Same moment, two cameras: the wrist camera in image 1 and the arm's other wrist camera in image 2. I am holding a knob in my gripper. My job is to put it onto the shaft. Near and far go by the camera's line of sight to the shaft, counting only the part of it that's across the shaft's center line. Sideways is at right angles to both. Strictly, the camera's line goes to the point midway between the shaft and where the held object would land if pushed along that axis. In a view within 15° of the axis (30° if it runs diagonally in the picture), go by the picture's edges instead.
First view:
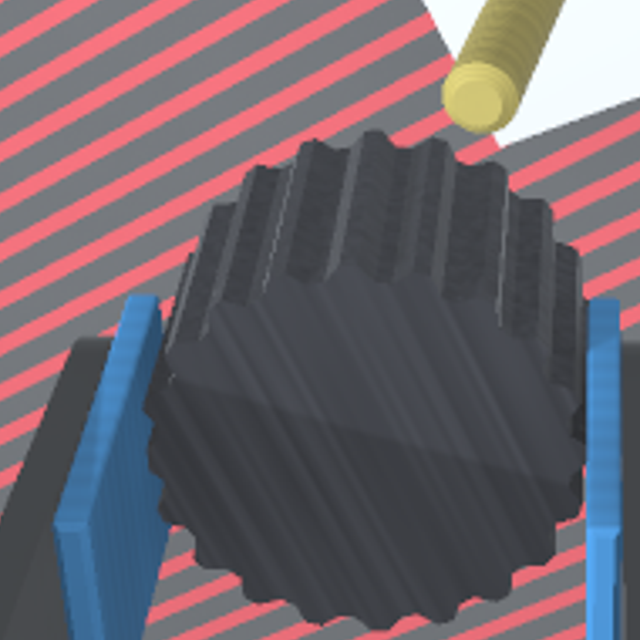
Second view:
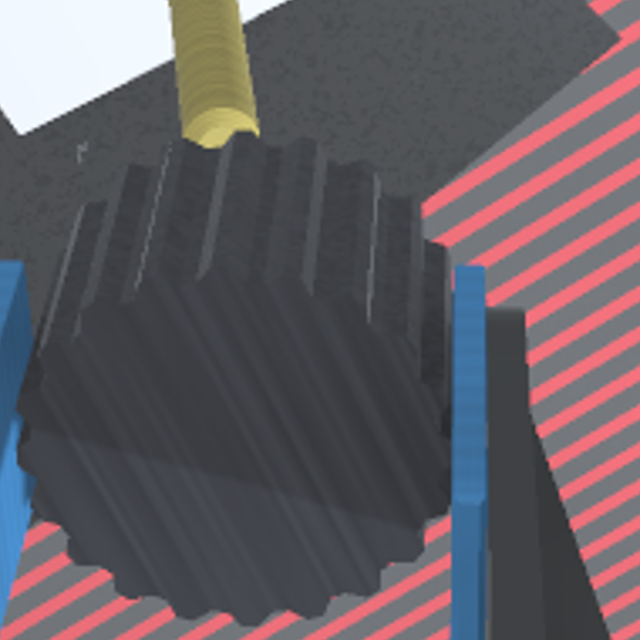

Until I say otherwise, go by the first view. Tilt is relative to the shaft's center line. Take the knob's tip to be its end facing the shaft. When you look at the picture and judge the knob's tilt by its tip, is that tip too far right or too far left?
The tip is too far left.
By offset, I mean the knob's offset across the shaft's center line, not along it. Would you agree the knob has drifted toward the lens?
No
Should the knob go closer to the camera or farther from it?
Closer
